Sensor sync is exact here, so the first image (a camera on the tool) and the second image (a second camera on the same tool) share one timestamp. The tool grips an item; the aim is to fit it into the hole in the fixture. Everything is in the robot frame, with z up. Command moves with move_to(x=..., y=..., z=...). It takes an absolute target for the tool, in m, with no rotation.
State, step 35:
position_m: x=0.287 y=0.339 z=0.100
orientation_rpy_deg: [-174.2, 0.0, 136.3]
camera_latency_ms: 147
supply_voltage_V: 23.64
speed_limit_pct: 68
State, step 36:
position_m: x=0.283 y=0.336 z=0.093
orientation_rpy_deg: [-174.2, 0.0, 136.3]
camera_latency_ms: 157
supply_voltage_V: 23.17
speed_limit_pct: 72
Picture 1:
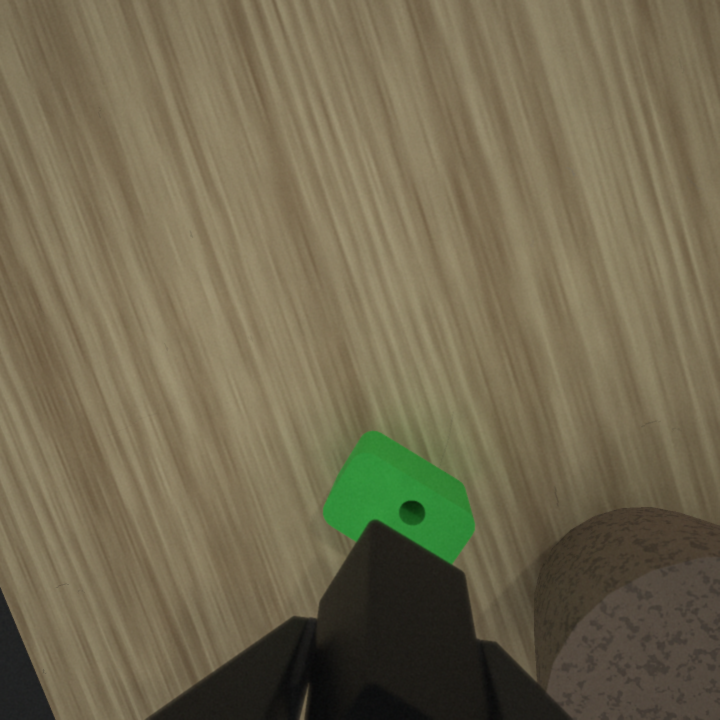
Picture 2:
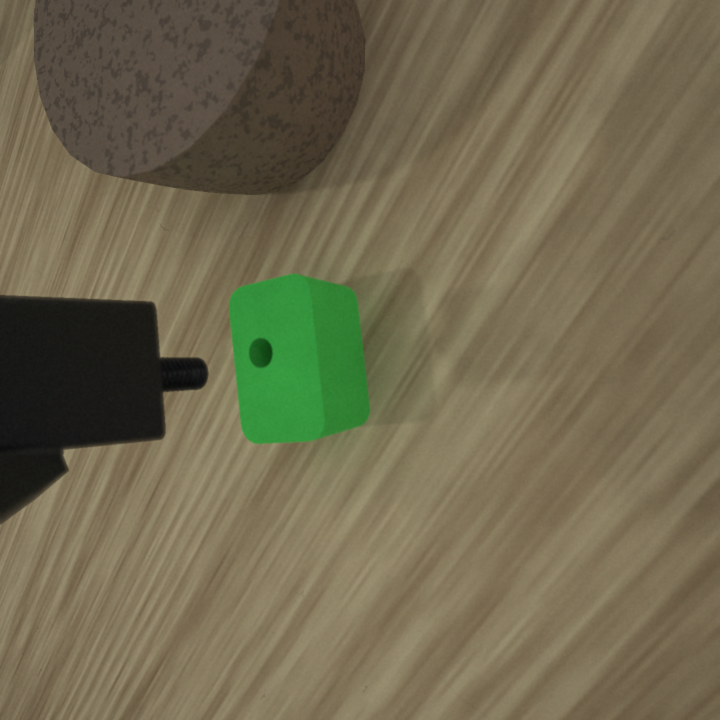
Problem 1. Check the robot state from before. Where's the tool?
x=0.283 y=0.336 z=0.093
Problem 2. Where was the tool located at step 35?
x=0.287 y=0.339 z=0.100
